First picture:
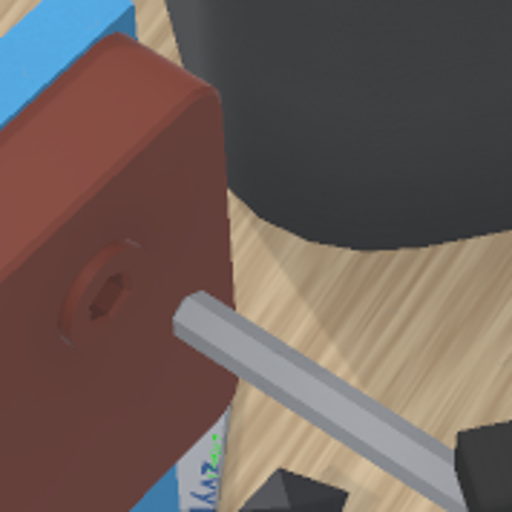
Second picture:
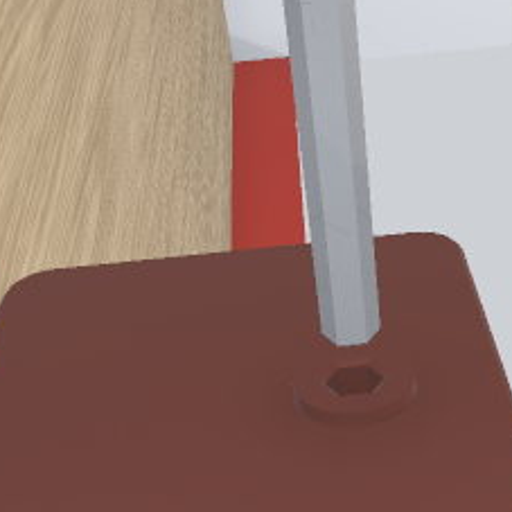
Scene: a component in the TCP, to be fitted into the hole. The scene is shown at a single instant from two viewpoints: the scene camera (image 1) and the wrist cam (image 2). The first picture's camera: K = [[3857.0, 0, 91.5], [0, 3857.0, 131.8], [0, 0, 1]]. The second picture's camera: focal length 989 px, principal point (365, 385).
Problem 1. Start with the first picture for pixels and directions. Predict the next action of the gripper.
Shift the component 4.1 mm down in the image and 2.1 mm towards the camera. Then guide it straight in.
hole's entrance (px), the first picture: (110, 298)
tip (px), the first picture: (185, 311)
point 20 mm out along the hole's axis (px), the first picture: (226, 373)
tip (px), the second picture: (351, 333)
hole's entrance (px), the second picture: (354, 376)
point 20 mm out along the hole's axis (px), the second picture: (340, 235)
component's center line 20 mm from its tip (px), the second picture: (336, 176)
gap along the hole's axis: 9.3 mm
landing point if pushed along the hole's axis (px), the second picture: (357, 396)
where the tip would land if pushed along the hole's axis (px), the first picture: (132, 277)
